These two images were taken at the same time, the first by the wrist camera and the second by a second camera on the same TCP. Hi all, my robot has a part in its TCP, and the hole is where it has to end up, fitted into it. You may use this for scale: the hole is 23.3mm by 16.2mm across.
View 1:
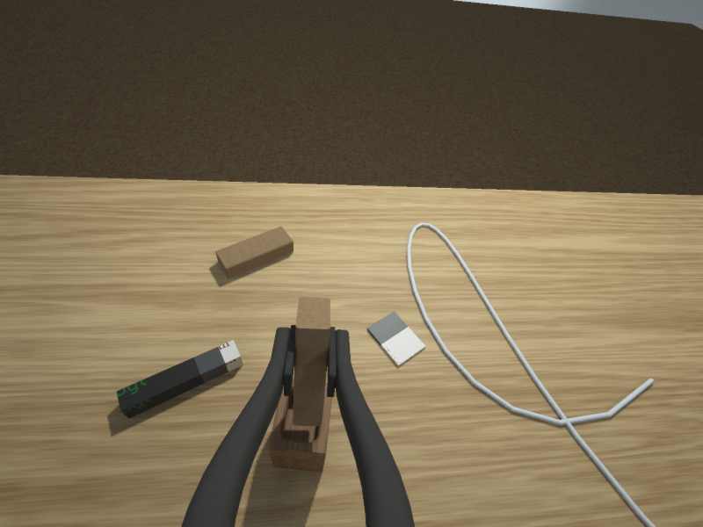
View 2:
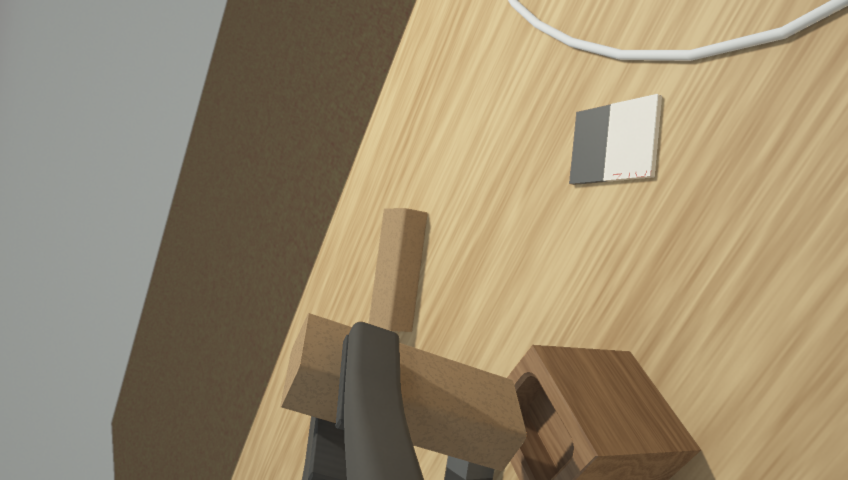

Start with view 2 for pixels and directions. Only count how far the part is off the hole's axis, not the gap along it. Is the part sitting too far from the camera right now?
No

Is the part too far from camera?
No

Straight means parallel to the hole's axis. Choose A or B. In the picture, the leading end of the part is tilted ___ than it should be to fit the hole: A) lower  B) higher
A

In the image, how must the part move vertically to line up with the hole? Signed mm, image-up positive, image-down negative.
-1.3 mm

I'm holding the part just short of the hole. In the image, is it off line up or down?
up

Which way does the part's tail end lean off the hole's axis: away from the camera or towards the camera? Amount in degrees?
Away, 13°

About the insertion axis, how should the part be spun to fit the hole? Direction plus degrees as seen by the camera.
CW 5°

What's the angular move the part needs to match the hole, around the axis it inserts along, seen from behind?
5 degrees clockwise
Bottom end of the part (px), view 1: x=308, y=406
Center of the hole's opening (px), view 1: x=303, y=413
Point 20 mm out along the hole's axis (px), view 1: x=303, y=398
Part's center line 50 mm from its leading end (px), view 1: x=313, y=316
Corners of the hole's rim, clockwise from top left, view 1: x=290, y=387, x=323, y=390, x=317, y=442, x=280, y=438
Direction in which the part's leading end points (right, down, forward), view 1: [-0.10, 0.87, 0.48]
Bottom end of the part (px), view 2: x=507, y=423
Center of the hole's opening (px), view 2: x=533, y=428
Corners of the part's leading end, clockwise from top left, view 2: x=512, y=377, x=527, y=437, x=501, y=474, x=489, y=412
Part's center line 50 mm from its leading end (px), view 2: x=305, y=361
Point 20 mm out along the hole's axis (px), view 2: x=469, y=430
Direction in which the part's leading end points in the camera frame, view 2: [0.91, 0.34, 0.25]
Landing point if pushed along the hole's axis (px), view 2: x=538, y=423
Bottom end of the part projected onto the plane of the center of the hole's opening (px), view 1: x=308, y=414

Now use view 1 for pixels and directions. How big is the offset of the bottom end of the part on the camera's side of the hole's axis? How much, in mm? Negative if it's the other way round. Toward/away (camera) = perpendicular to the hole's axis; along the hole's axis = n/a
0.4
